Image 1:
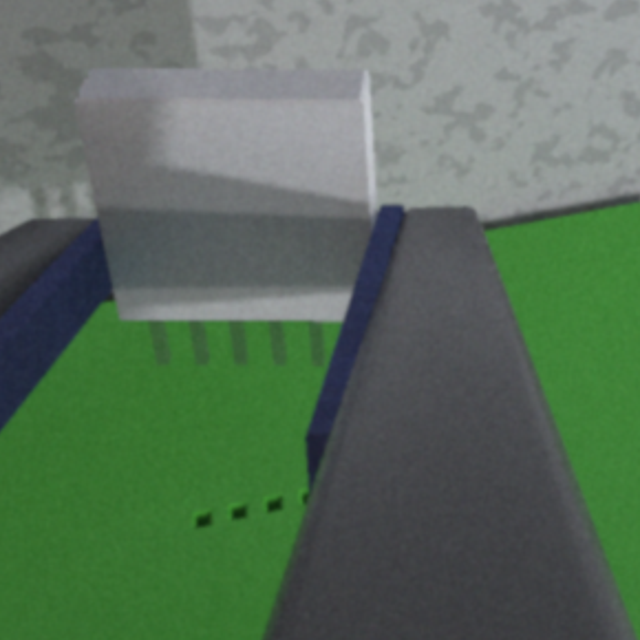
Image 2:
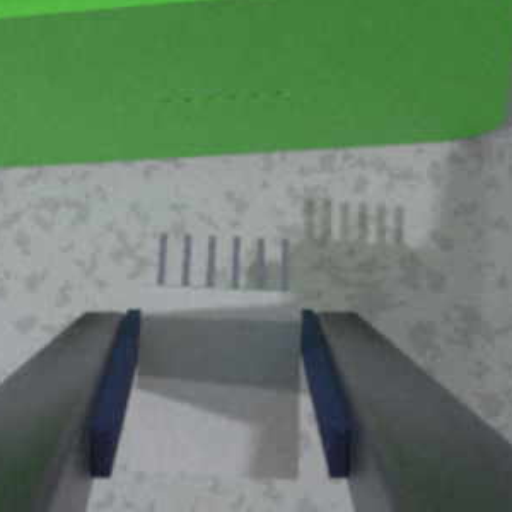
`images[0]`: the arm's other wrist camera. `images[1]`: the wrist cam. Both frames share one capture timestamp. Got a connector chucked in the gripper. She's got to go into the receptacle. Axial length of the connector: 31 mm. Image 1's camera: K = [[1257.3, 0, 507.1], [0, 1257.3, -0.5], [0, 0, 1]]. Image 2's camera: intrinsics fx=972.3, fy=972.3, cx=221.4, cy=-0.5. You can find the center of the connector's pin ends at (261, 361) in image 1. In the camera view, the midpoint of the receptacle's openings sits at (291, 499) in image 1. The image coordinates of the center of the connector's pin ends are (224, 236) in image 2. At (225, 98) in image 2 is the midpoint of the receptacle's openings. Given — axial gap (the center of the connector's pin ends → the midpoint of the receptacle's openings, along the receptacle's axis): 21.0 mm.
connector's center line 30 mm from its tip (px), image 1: (225, 94)
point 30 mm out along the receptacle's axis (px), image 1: (245, 291)
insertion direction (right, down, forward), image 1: [0.04, 0.82, 0.57]
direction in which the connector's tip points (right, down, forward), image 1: [-0.01, 0.85, 0.53]
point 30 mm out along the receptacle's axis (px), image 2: (225, 301)
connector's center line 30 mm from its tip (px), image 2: (214, 466)
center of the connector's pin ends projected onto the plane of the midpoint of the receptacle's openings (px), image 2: (224, 97)
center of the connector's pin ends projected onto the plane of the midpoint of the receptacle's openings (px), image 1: (291, 500)
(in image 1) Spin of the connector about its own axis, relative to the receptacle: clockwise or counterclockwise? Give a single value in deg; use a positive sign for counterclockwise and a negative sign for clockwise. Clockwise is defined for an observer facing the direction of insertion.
-13
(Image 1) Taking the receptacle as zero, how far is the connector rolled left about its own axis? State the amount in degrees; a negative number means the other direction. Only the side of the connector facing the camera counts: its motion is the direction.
+13
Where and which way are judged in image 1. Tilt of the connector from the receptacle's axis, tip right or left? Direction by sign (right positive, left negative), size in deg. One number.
-3
